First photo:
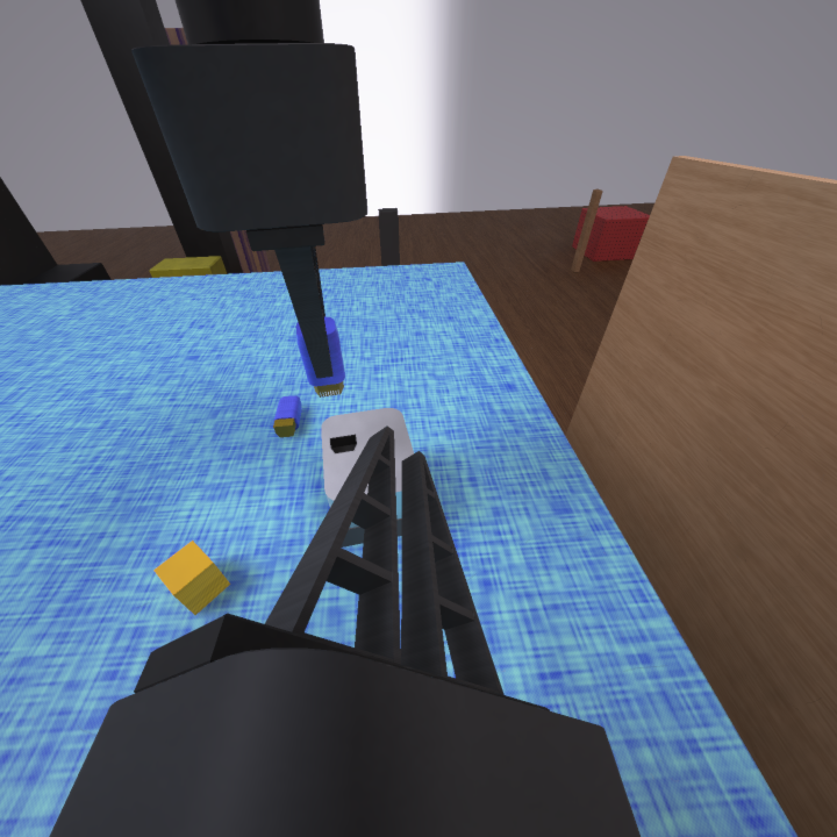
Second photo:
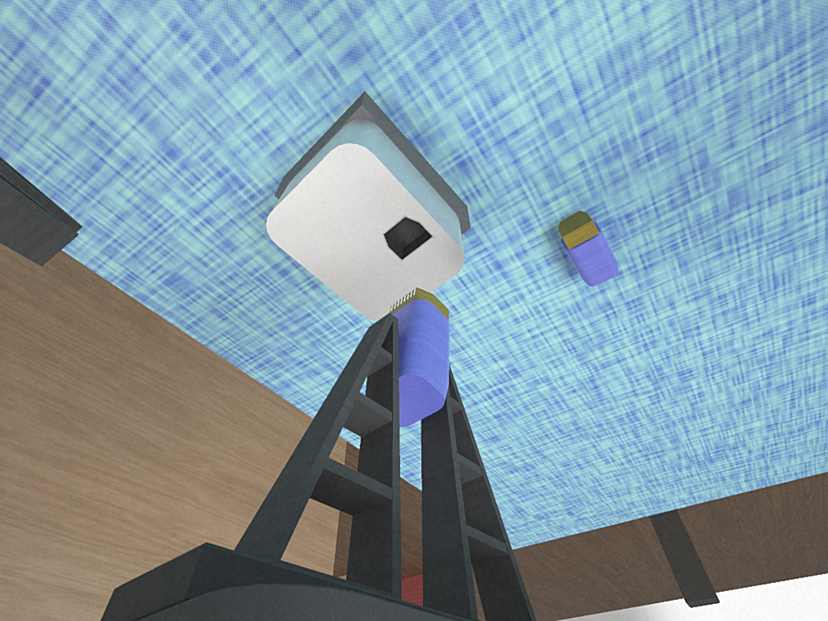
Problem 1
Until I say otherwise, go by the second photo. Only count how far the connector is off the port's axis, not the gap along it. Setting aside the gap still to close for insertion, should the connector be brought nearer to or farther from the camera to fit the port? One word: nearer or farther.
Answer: nearer
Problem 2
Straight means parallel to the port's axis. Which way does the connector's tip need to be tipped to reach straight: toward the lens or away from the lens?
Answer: Toward the lens, by 4°.
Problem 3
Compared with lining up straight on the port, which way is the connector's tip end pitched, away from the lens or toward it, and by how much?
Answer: Away from the lens, 4°
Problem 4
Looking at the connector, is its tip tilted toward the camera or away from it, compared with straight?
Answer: away
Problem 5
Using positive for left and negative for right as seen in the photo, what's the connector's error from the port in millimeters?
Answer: -5.6 mm
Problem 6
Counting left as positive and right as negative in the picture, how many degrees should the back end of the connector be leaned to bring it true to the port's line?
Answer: -3°
